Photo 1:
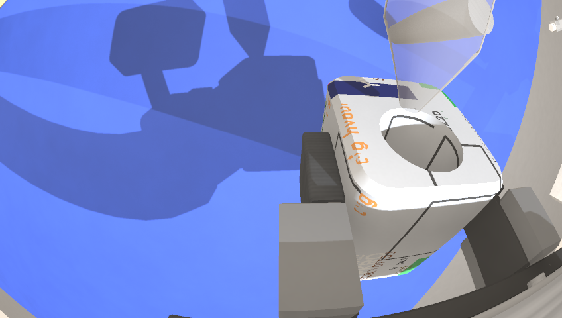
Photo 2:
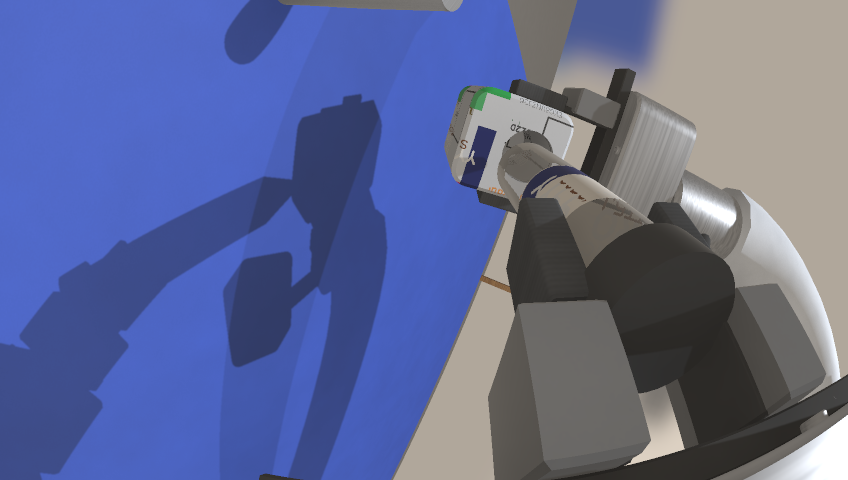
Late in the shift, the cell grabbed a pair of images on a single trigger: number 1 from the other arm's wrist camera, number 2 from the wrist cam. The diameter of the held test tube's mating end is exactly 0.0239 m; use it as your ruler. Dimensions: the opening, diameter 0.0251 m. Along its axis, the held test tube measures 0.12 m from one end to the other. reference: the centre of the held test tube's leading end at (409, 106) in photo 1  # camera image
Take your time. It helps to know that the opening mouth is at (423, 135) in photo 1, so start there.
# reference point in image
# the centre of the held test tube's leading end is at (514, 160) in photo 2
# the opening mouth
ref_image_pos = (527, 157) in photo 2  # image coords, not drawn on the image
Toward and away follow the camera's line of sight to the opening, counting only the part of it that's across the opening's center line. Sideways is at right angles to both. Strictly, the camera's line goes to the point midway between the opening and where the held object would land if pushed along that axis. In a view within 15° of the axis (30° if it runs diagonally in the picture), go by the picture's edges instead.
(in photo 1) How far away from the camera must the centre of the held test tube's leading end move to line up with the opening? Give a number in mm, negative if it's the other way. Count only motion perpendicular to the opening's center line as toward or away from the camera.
-3.6
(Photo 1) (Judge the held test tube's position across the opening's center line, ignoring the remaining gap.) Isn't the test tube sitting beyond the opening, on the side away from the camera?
Yes
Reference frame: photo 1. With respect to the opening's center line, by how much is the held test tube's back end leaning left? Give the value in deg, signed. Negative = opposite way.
0.4
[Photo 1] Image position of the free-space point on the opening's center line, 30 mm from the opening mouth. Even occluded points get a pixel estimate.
(465, 26)
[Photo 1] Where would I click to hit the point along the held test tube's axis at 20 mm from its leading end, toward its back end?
(431, 36)
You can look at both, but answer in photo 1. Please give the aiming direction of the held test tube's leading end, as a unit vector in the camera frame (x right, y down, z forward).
[0.00, 0.70, 0.72]
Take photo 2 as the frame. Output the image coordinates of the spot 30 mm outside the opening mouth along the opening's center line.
(548, 173)
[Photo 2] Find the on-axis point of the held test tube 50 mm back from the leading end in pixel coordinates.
(549, 194)
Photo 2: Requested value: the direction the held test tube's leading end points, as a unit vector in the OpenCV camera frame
[0.01, -0.42, 0.91]
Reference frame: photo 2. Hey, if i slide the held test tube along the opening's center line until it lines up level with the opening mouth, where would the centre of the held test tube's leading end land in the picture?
(512, 158)
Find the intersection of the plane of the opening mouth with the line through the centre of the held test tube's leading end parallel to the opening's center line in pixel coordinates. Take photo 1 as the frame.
(404, 119)
